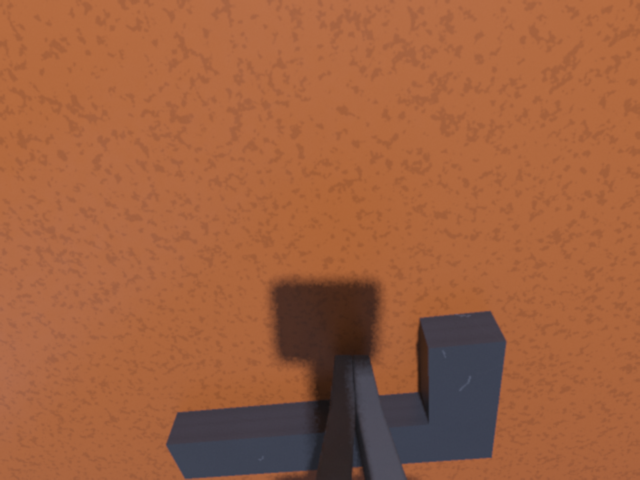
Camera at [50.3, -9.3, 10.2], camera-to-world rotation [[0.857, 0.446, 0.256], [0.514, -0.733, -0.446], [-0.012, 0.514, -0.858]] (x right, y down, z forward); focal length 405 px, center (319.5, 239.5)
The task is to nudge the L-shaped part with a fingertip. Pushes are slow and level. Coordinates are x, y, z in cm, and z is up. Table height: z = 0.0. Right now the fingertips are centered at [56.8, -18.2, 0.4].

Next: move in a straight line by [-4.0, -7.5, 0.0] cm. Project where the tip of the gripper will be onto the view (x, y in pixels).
[167, 440]

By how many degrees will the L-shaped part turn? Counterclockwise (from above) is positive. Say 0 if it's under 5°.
10

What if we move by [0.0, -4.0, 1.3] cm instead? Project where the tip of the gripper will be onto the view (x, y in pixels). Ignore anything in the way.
[292, 459]
